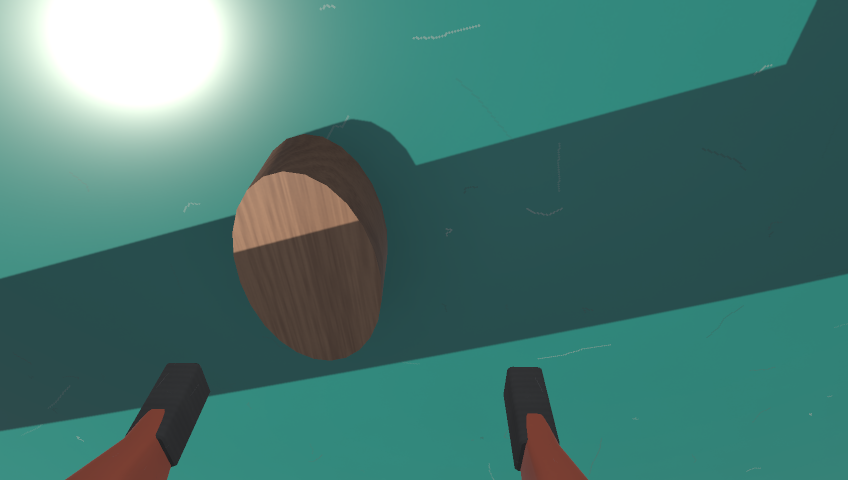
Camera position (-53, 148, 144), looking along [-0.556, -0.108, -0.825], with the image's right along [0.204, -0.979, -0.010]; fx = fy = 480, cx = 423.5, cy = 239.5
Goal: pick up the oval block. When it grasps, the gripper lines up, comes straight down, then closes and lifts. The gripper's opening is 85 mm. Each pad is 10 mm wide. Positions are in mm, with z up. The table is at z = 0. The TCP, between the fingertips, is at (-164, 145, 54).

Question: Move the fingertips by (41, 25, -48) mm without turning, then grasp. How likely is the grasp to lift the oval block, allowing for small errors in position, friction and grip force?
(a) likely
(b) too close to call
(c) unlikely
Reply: b

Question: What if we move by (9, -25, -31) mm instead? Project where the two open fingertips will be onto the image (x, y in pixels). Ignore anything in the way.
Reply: (318, 298) and (574, 301)

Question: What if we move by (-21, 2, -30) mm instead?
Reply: (234, 347) and (471, 350)
